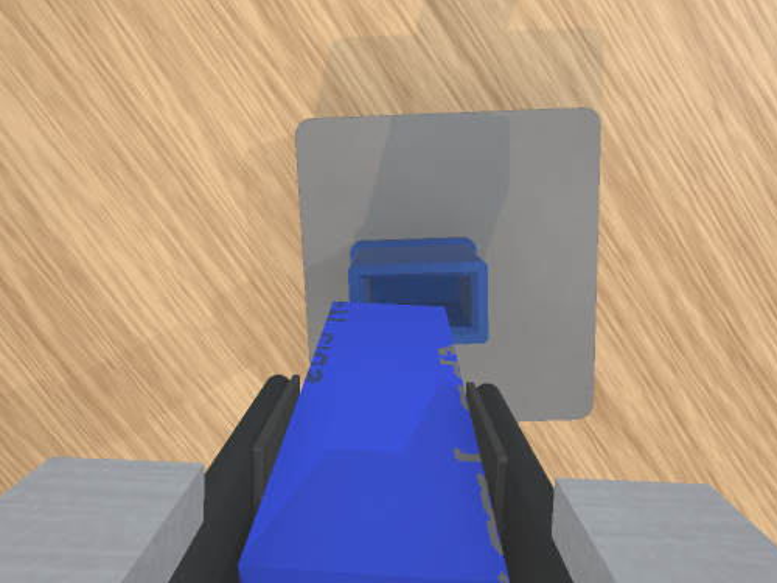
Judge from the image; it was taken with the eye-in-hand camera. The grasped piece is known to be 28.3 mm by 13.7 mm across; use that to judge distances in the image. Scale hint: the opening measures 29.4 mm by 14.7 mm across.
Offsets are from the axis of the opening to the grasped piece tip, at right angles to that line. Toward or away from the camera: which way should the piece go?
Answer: Toward the camera
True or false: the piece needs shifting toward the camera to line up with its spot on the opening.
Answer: True
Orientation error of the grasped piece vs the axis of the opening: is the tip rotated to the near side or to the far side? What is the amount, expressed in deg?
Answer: near side, 8°
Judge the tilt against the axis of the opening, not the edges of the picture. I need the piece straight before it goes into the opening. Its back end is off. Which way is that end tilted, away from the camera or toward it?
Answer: Away from the camera.
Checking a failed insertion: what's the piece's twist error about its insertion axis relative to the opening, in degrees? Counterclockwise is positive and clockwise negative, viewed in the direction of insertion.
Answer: -4°
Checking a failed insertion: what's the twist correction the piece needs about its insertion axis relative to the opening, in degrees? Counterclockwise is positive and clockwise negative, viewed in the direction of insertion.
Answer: 4°
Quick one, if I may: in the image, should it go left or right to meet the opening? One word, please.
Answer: right
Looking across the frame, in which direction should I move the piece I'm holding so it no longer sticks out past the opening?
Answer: To the right.
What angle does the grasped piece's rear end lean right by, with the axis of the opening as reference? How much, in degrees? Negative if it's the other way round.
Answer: -2
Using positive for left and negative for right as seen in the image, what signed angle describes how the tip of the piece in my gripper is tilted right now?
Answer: -2°
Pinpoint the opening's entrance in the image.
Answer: (418, 305)
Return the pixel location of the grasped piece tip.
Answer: (388, 326)
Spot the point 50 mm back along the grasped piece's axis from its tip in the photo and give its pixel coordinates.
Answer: (375, 538)
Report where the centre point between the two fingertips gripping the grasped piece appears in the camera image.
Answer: (381, 424)
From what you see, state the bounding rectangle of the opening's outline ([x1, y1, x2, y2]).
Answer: [363, 276, 472, 332]
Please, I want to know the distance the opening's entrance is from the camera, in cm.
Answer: 10.4 cm
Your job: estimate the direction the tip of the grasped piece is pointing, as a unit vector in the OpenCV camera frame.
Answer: [0.03, -0.25, 0.97]
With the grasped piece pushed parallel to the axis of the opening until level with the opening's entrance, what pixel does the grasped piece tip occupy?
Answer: (388, 317)
